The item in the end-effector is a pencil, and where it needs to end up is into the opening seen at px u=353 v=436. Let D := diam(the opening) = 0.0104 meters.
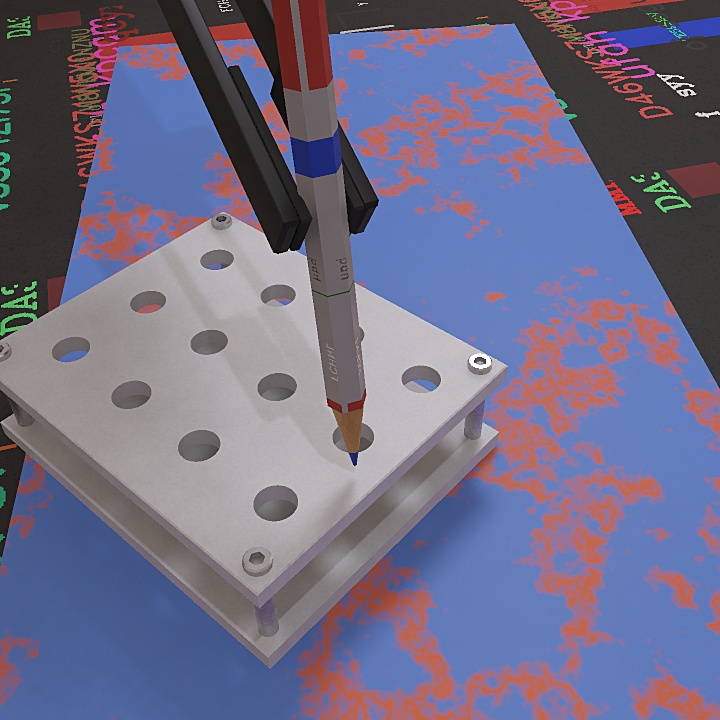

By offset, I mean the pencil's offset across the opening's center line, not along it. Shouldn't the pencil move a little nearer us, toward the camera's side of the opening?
No
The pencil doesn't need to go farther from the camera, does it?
Yes, it does.
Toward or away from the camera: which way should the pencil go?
Away from the camera
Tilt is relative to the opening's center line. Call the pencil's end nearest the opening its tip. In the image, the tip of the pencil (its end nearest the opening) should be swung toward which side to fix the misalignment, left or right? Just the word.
left
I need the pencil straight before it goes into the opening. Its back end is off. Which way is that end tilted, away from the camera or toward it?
Away from the camera.
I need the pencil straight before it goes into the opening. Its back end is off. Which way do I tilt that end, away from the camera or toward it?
Toward the camera.
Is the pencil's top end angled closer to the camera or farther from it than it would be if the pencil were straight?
It's angled farther from the camera.
